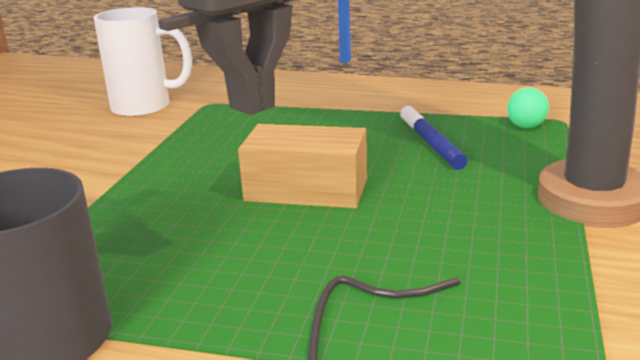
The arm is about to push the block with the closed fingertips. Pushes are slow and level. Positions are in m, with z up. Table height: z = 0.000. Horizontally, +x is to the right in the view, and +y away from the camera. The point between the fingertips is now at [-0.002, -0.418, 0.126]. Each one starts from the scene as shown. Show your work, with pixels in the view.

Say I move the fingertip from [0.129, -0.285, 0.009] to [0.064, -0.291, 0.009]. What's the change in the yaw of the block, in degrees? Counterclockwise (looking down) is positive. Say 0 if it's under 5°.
Center of mass: [305, 164]
Path: [418, 171] to [347, 176]
The line of the push goes through the center of mass.
That leaves almost no lever to turn it.
Answer: 0

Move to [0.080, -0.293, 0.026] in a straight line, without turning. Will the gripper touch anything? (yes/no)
Path of the gripper's tip: [252, 107] to [365, 159]
Height above the table: 0.126 m to 0.026 m
After 0.138 m, a finger hits the block at [352, 153].
Answer: yes

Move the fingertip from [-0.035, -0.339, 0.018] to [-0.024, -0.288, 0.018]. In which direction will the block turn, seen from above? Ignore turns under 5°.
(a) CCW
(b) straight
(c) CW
Center of mass: [305, 164]
Path: [232, 196] to [250, 170]
Looking along the push, its line passes 0.051 m left of the center of mass.
Pushing on the left turns it clockwise.
Answer: c
